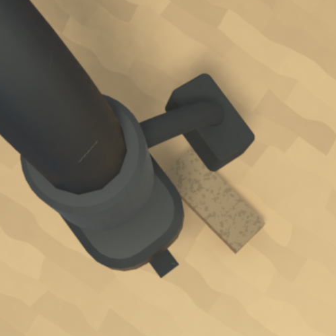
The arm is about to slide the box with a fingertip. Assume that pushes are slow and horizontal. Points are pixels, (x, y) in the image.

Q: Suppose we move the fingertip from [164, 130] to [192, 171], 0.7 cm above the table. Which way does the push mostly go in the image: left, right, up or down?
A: down

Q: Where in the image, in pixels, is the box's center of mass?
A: [212, 201]

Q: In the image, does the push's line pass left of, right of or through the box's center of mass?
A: Through it

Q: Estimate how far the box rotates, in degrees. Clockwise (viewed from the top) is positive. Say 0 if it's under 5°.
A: 0
